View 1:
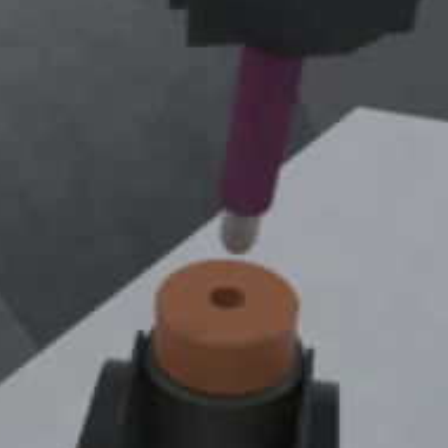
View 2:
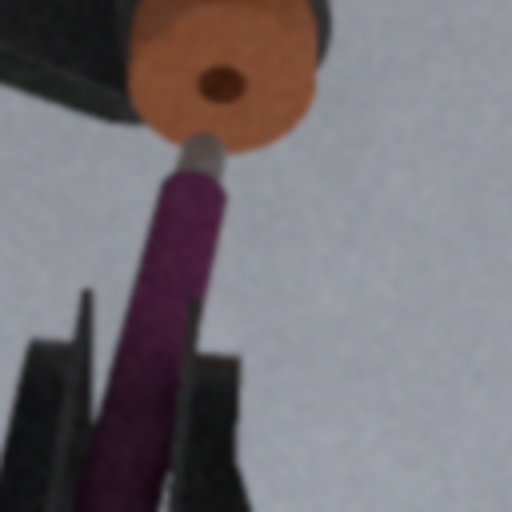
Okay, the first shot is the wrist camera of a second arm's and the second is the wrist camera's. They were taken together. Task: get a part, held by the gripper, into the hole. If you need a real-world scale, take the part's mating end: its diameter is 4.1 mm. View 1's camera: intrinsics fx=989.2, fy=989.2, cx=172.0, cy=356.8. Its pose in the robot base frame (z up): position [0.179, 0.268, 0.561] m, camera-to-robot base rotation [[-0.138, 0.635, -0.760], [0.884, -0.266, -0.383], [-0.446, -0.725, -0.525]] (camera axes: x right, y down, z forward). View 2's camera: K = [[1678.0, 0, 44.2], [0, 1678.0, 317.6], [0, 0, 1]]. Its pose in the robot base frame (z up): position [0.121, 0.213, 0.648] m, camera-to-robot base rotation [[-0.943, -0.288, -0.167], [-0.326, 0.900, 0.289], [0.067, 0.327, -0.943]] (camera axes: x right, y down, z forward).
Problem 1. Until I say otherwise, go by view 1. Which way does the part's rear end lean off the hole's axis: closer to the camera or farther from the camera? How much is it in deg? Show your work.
Tip at x=236, y=246
20 mm back along its center line: x=267, y=84
If it were straight, that would be at x=248, y=70
The difference has a component of 10.4 px closer to the camera
At about 4.44 px/mm, that's 10.4 / 4.44 = 2.3 mm
Its rear end leans asin(2.3 / 20) = 7° that way, so its tip points farther from the camera
=> Closer, 7°

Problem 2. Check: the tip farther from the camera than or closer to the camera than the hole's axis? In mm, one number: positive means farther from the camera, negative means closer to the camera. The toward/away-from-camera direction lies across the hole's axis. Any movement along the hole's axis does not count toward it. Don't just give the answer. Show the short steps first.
View 1: tip at x=236, y=246, hole at x=227, y=297
View 2: tip at x=205, y=143, hole at x=221, y=85
Let g be the gap along the axis, d the offset away from view 1's camera, and s the offset to the right in view 1
s ≈ 0.6 mm
In view 1 it looks 5.7 mm out along the axis: 0.81 g + 0.59 d = 5.7
In view 2 it looks -1.2 mm across the axis (right is positive): 0.95 d - 0.32 s = -1.2
Solving: g = 7.8 mm, d = -1.1 mm
=> -1.1

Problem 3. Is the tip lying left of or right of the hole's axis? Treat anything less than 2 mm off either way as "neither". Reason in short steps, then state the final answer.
Tip at x=236, y=246, hole at x=227, y=297
Gap along the axis ≈ 7.8 mm
Pushed straight in, it lands at x=232, y=303
Its miss has a component of 5.4 px right
Scale that way ≈ 8.77 px/mm
Offset = 5.4 / 8.77 = 0.6 mm
=> neither
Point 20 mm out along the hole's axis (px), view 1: x=237, y=139
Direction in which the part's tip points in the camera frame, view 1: [-0.10, 0.68, 0.73]
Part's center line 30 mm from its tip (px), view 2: x=139, y=415
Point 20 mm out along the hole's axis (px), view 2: x=217, y=238
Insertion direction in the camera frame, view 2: [0.09, -0.71, 0.70]
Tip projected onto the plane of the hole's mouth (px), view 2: x=207, y=87
